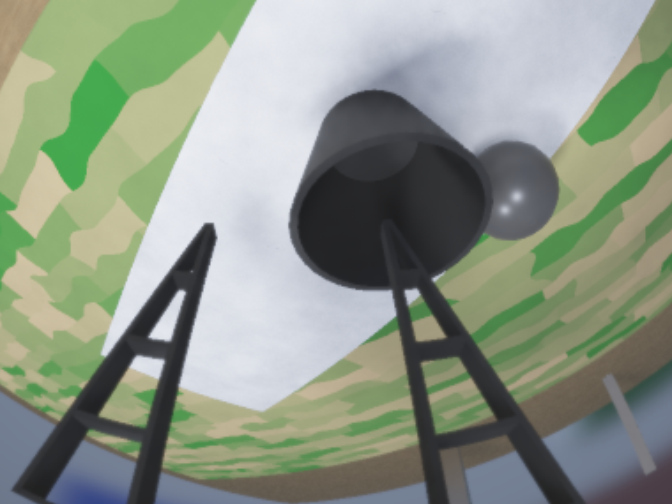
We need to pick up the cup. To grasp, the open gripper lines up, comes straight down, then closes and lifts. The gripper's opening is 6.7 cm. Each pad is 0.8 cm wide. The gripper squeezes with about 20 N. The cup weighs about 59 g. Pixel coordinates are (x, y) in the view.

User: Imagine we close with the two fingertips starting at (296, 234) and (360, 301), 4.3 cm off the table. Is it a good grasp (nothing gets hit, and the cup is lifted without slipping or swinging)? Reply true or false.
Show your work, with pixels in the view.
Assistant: Way in: clear.
Between the pads: nothing. They close 0.5 cm to the side of it.
Answer: false
